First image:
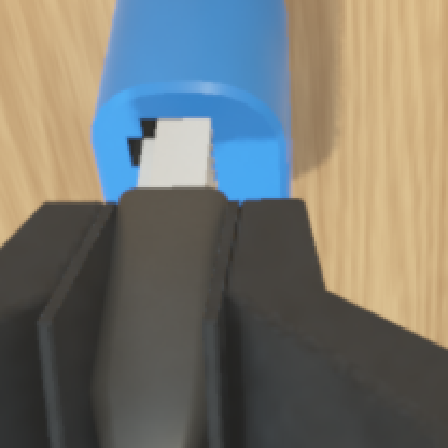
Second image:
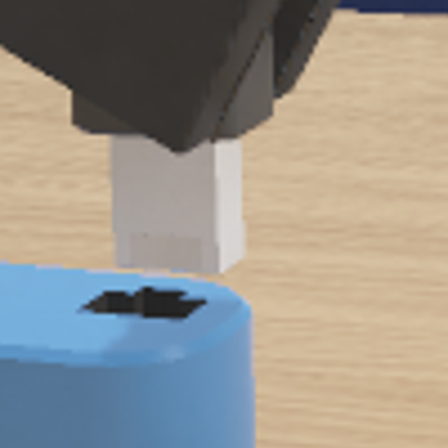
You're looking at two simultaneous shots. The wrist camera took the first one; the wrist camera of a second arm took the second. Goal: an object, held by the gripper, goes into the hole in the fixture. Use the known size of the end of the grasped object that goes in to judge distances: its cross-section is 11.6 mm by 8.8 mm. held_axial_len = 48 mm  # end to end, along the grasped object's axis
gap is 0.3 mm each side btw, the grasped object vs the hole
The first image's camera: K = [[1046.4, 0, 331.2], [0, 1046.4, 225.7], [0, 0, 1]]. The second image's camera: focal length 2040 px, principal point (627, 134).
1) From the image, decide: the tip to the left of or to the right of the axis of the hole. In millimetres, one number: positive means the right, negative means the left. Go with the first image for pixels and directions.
2
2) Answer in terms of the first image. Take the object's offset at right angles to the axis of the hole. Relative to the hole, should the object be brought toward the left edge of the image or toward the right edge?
It should be brought toward the left edge.
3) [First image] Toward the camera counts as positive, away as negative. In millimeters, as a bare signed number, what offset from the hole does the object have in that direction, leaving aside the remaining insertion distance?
6
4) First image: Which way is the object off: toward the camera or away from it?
Toward the camera, 6 mm.
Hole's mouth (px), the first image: (171, 151)
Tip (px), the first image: (188, 151)
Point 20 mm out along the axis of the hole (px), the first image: (158, 261)
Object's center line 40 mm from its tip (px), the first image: (162, 414)
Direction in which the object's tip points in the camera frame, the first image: [-0.02, -0.74, 0.67]
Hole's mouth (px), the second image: (143, 305)
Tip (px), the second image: (180, 263)
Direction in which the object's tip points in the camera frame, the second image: [-0.02, 0.97, 0.24]
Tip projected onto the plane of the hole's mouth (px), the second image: (182, 320)
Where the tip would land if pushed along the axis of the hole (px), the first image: (191, 118)
